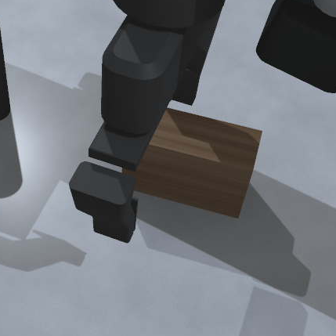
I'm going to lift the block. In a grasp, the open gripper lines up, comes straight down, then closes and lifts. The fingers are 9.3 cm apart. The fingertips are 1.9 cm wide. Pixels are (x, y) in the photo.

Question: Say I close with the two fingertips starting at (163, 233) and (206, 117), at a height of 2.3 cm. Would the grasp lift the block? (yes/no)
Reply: yes
